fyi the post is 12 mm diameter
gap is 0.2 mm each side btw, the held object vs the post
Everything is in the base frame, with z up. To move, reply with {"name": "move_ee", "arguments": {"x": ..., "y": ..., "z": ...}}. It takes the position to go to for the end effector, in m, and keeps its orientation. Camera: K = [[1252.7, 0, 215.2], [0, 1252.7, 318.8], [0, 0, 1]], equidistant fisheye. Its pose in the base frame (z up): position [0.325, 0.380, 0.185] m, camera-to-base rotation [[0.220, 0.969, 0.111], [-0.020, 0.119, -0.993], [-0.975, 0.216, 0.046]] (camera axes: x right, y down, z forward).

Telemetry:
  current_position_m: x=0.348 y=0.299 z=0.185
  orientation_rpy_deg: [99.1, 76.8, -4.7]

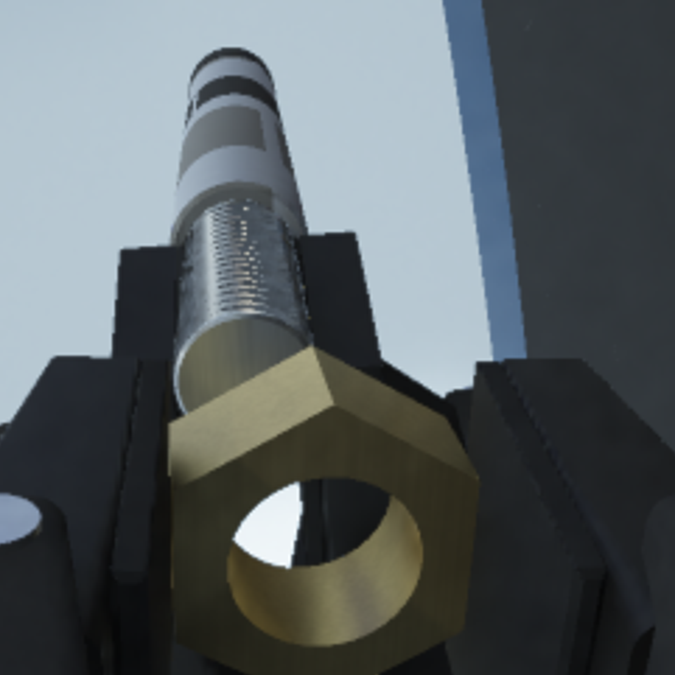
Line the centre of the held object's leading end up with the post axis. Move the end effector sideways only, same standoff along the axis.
{"name": "move_ee", "arguments": {"x": 0.345, "y": 0.300, "z": 0.188}}
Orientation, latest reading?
[99.1, 76.8, -4.7]
